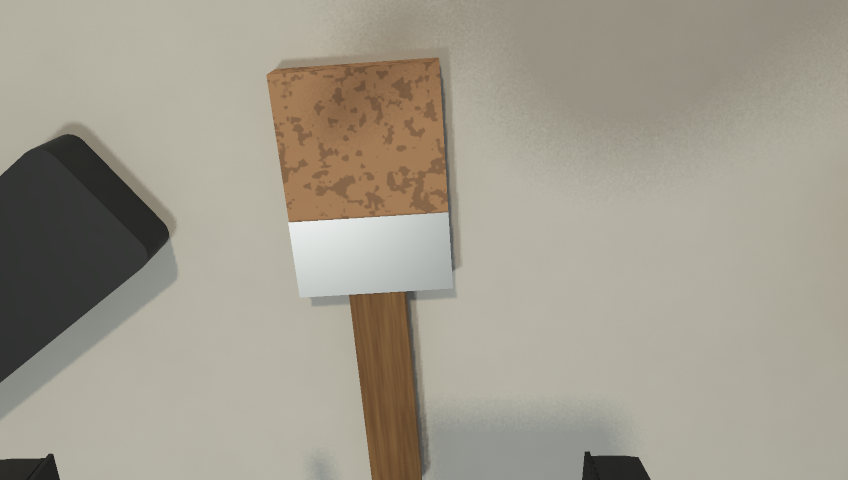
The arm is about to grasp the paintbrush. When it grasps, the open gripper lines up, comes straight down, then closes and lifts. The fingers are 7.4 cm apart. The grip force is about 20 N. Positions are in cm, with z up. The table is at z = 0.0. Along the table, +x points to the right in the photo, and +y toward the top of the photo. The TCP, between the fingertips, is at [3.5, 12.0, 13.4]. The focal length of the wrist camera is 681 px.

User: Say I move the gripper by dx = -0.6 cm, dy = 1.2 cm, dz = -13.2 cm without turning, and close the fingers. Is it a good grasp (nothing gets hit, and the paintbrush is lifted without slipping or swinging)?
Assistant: Yes.

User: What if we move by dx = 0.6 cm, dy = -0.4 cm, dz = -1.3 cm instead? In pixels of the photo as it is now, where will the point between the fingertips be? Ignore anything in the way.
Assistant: [371, 441]
